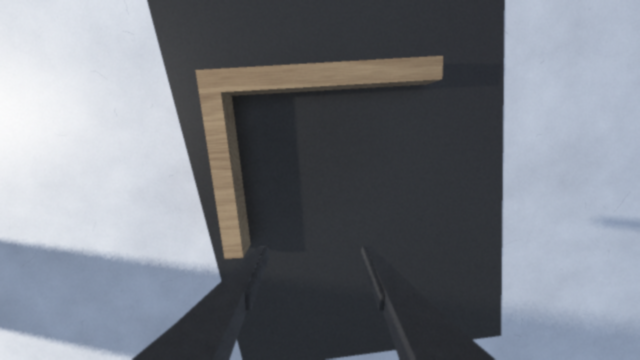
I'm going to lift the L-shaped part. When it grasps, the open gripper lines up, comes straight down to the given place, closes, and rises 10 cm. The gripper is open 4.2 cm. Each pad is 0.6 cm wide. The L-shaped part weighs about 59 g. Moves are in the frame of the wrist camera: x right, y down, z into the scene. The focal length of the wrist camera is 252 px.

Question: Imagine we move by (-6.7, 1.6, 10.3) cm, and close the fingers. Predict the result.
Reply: It's held firmly, and lifts cleanly.
